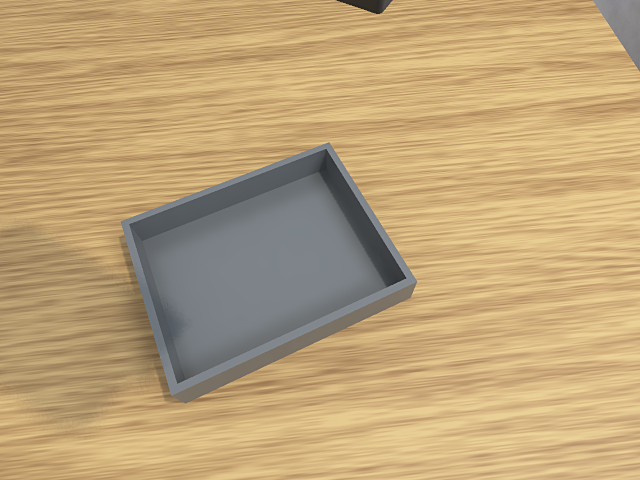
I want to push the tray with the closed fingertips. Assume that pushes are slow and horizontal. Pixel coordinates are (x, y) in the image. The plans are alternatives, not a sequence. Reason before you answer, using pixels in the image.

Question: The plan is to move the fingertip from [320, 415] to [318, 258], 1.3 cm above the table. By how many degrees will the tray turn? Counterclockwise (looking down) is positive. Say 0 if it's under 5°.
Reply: Center of mass: [265, 262]
Looking along the push, its line passes 3.0 cm right of the center of mass.
Pushing on the right turns it counterclockwise.
Answer: 30

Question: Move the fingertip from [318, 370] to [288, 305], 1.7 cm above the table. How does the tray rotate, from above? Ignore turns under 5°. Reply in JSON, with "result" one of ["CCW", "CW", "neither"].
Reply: Center of mass: [265, 262]
Looking along the push, its line passes 0.1 cm right of the center of mass.
That leaves almost no lever to turn it.
Answer: {"result": "neither"}

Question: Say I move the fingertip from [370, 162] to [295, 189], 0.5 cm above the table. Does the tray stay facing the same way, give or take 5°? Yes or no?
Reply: Center of mass: [265, 262]
Looking along the push, its line passes 4.2 cm right of the center of mass.
Pushing on the right turns it counterclockwise.
Answer: No
